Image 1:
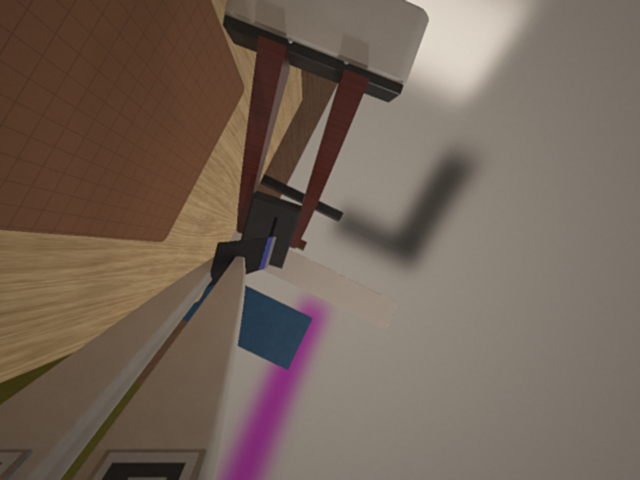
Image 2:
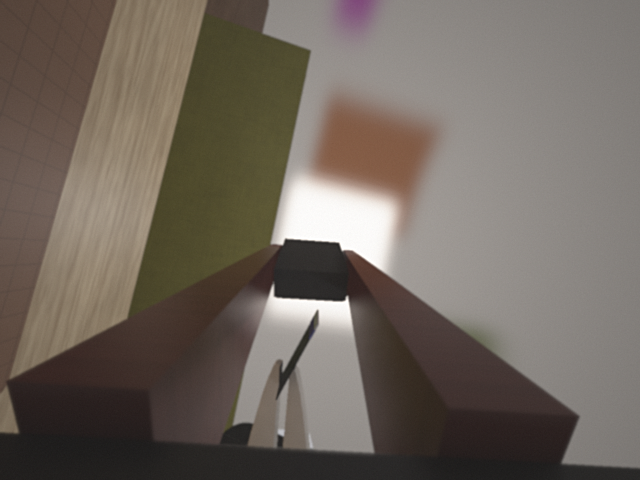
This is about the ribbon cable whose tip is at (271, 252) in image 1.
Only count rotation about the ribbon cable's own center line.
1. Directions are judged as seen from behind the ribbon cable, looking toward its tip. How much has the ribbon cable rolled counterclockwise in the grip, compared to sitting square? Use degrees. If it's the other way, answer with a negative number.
-18
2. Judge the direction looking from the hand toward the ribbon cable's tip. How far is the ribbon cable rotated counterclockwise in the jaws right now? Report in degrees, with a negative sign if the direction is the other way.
-18
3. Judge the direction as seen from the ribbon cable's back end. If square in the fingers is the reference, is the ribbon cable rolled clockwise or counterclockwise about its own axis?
Clockwise
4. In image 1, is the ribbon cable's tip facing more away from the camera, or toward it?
Away
